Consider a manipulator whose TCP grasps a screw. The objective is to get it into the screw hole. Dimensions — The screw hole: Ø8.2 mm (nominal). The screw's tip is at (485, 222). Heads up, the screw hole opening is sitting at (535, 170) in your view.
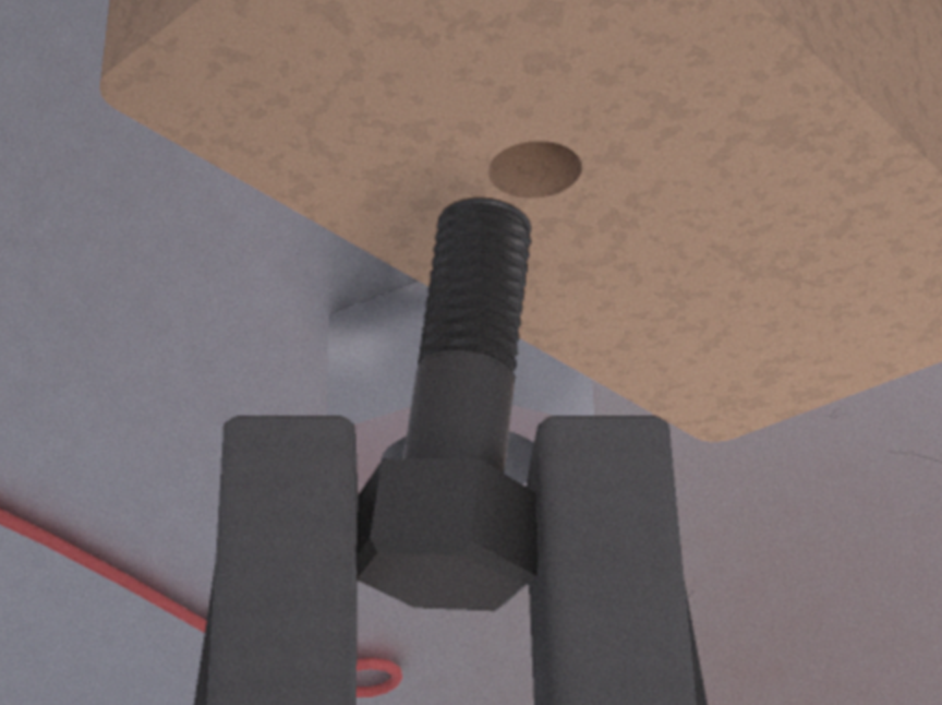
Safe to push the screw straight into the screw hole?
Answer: Not yet. Swing the screw's back end 8 degrees right, pivoting on its tip. Move the screw 4.4 mm right and 5.5 mm away from the camera. Then guide it straight in.
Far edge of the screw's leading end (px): (487, 248)
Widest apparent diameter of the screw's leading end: 93 px
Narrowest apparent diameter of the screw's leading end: 53 px
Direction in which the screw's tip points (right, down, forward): [0.14, -0.89, 0.44]
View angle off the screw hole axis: 53 degrees
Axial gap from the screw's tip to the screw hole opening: 9.1 mm
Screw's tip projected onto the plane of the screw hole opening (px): (482, 134)
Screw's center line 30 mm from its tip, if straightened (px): (497, 562)
